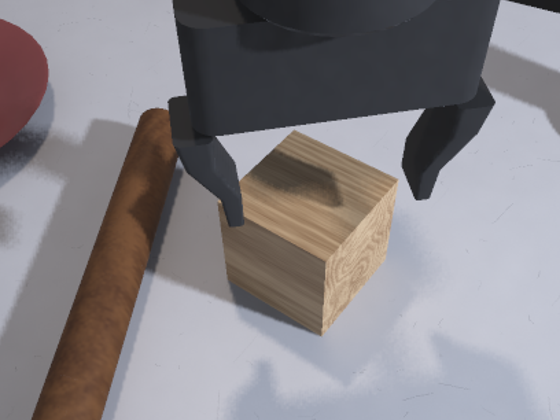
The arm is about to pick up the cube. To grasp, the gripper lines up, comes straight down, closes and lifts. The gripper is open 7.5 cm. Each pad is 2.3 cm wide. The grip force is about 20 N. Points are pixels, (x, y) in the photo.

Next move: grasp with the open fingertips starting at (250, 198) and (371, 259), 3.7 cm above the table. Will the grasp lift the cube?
Yes.
